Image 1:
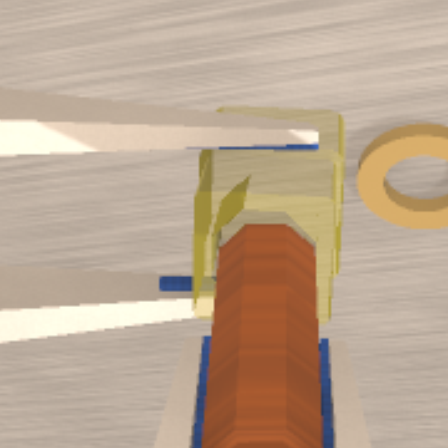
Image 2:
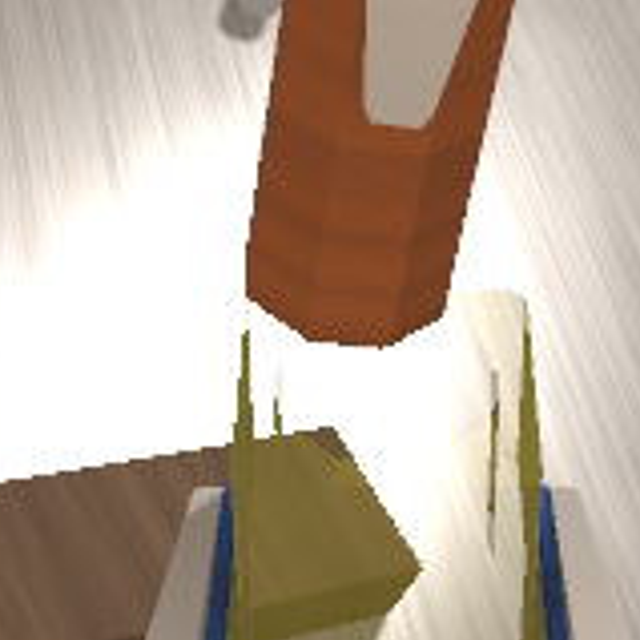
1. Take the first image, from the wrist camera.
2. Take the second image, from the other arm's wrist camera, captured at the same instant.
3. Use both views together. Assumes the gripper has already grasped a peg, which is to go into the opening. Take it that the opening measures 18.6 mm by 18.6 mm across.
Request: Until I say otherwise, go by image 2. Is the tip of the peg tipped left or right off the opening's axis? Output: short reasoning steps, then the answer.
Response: Tip at (341, 294)
10 mm back along its center line: (360, 193)
If it were straight, that would be at (339, 195)
The difference has a component of 20.7 px right
At about 12.64 px/mm, that's 20.7 / 12.64 = 1.6 mm
Its rear end leans asin(1.6 / 10) = 9° that way, so its tip points left
Answer: Left

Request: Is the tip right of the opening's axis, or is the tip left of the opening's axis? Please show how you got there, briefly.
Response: Tip at (341, 294), opening at (386, 382)
Gap along the axis ≈ 8.6 mm
Pushed straight in, it lands at (342, 373)
Its miss has a component of 43.6 px left
Scale that way ≈ 11.82 px/mm
Offset = 43.6 / 11.82 = 3.7 mm
Answer: Left

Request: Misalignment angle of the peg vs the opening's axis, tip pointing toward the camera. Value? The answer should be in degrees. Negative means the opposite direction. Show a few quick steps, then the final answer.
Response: Tip at (341, 294)
10 mm back along its center line: (360, 193)
If it were straight, that would be at (339, 195)
The difference has a component of 3.5 px away from the camera
At about 7.37 px/mm, that's 3.5 / 7.37 = 0.5 mm
Its rear end leans asin(0.5 / 10) = 3° that way, so its tip points toward the camera
Answer: 3

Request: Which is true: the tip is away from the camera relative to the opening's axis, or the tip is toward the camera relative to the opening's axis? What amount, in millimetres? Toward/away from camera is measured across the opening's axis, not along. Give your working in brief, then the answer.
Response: Image 2: tip at (341, 294), opening at (386, 382)
Image 1: tip at (267, 260), opening at (263, 259)
Let g be the gap along the axis, d the offset away from image 2's camera, and s the offset to the right in image 2
s ≈ -3.7 mm
In image 2 it looks 7.2 mm out along the axis: 0.75 g + 0.66 d + 0.01 s = 7.2
In image 1 it looks 0.8 mm across the axis (right is positive): 0.99 d + 0.13 s = 0.8
Solving: g = 8.5 mm, d = 1.3 mm
Answer: 1.3 mm away
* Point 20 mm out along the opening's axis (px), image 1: (255, 309)
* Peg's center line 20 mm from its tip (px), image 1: (265, 331)
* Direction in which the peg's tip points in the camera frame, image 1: [-0.01, -0.51, 0.86]
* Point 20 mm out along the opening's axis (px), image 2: (386, 189)
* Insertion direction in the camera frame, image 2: [0.00, 0.79, 0.61]
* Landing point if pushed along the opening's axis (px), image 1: (270, 240)
